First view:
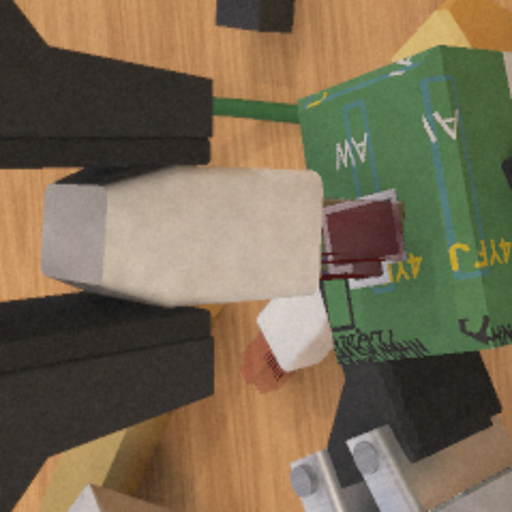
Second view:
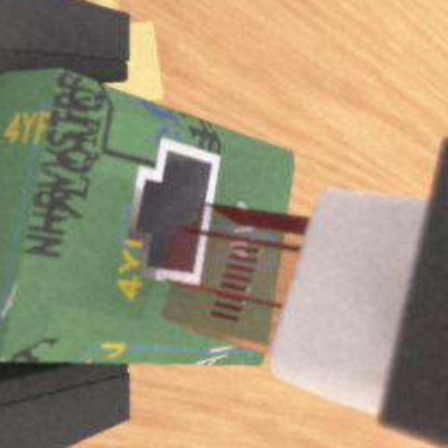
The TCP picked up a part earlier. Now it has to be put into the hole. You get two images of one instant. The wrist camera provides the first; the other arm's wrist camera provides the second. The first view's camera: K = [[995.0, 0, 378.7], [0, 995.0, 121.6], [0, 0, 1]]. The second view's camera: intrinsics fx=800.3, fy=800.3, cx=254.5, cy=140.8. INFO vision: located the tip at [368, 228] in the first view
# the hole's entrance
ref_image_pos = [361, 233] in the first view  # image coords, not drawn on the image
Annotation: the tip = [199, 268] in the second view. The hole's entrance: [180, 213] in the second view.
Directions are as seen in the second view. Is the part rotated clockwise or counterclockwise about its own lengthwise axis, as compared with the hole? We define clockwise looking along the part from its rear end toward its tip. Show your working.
Across its tip, its midline runs from [179, 325] to [218, 213]
Matched to the hole, that would run from [188, 327] to [210, 210]
So it's rolled about 13° clockwise
=> Clockwise

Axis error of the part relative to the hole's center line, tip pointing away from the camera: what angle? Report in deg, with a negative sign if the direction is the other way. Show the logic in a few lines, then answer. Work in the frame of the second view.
If it were straight, the part would be seen about 46° from end-on
It's seen about 49° from end-on
Its rear end leans 49 - 46 = 3° away from the camera, so its tip points toward the camera
=> -3

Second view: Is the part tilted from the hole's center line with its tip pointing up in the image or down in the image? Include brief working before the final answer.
Tip at [199, 268]
20 mm back along its center line: [378, 306]
If it were straight, that would be at [373, 297]
The difference has a component of 8.1 px down in the image
At about 12.32 px/mm, that's 8.1 / 12.32 = 0.7 mm
Its rear end leans asin(0.7 / 20) = 2° that way, so its tip points up in the image
=> Up
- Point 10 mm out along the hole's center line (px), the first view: [301, 239]
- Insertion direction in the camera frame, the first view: [0.69, 0.01, 0.72]
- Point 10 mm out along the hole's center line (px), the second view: [254, 221]
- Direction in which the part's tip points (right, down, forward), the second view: [-0.78, -0.06, 0.62]
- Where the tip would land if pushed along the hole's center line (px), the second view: [171, 263]
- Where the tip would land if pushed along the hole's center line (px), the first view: [391, 226]
